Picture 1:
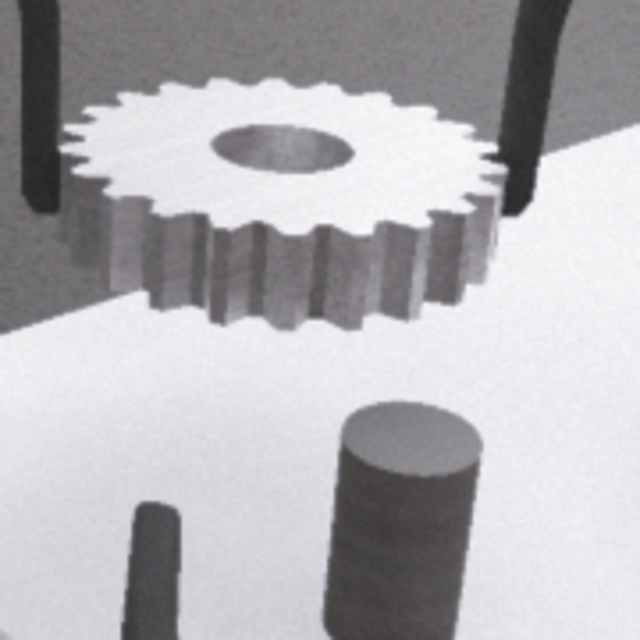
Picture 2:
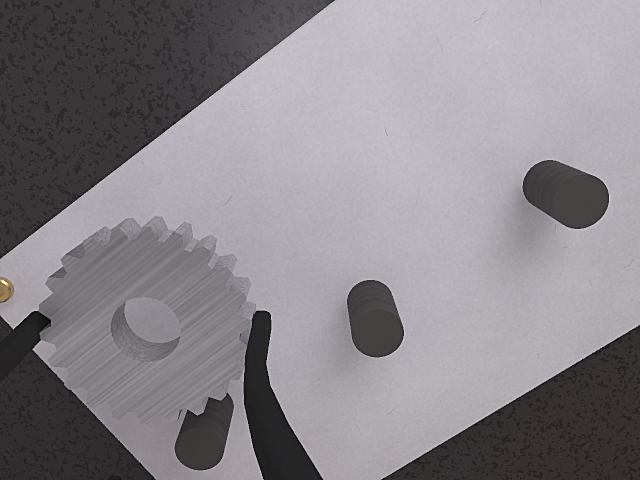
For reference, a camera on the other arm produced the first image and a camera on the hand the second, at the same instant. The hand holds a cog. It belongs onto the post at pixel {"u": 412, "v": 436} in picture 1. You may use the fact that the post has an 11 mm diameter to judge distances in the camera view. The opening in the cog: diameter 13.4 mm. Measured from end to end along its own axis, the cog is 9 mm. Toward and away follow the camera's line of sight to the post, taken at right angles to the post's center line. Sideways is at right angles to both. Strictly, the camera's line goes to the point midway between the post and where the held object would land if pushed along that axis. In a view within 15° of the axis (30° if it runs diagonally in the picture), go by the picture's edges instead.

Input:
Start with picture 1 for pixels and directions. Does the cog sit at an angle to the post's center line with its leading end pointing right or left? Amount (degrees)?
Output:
0°
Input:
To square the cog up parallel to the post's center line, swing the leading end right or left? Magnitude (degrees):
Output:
0°
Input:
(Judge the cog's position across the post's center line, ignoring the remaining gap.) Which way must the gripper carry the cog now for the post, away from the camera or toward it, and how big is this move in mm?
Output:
Toward the camera, 31.7 mm.
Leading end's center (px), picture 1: (276, 236)
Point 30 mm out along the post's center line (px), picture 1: (458, 65)
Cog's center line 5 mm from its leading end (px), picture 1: (279, 187)
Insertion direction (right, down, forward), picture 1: [-0.05, 0.89, 0.46]
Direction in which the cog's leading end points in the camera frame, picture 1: [-0.05, 0.90, 0.43]
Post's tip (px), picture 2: (199, 449)
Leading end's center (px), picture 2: (157, 313)
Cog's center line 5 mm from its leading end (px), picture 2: (150, 322)
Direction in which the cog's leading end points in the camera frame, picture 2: [0.00, -0.26, 0.97]
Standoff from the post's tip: 1.3 mm
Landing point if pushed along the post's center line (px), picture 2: (158, 310)
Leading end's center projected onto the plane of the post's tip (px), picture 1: (275, 249)
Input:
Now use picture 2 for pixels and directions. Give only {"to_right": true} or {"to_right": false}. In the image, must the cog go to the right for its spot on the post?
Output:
{"to_right": true}
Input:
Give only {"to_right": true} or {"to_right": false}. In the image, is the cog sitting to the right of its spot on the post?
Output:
{"to_right": false}
